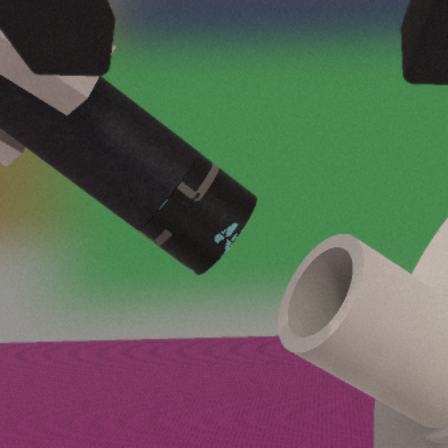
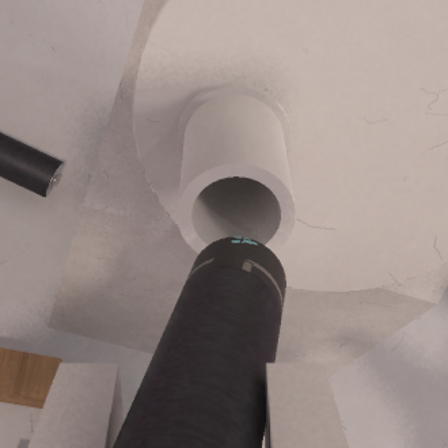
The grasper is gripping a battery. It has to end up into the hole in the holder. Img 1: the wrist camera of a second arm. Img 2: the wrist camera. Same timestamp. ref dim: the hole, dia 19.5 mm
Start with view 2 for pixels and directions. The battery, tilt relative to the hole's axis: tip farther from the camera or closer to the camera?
farther

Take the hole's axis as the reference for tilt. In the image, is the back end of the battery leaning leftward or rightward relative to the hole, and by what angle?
Leftward, 8°

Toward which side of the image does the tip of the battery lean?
Right
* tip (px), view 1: (228, 235)
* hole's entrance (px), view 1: (319, 291)
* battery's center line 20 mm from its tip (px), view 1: (144, 172)
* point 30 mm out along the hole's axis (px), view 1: (200, 218)
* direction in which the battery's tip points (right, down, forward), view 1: [0.77, 0.62, 0.14]
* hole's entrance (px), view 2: (236, 216)
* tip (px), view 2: (238, 280)
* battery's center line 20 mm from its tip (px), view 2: (223, 332)
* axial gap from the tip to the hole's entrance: 23.3 mm
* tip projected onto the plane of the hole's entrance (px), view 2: (236, 216)
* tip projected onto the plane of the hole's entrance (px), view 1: (319, 291)
